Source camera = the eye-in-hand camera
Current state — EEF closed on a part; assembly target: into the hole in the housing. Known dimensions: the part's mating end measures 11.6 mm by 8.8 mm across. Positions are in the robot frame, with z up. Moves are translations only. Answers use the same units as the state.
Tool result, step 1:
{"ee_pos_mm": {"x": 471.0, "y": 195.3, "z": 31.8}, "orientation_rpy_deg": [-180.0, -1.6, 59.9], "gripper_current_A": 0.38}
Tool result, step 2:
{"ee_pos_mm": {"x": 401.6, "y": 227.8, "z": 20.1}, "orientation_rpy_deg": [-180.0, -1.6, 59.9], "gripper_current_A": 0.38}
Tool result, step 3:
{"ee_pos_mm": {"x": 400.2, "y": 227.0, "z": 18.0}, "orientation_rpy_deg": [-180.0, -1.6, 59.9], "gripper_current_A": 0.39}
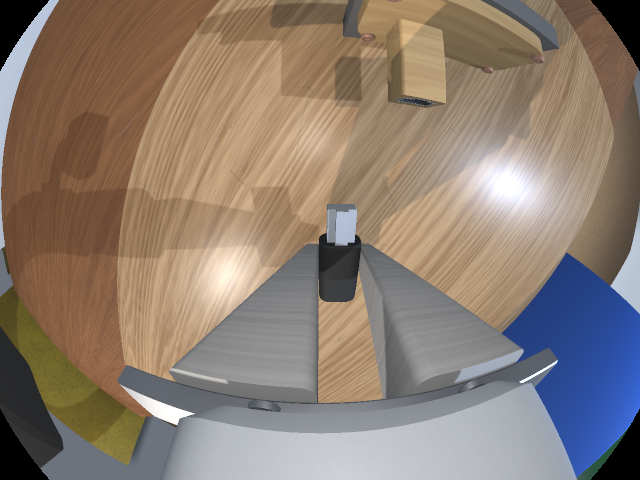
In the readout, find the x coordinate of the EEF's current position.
400.2
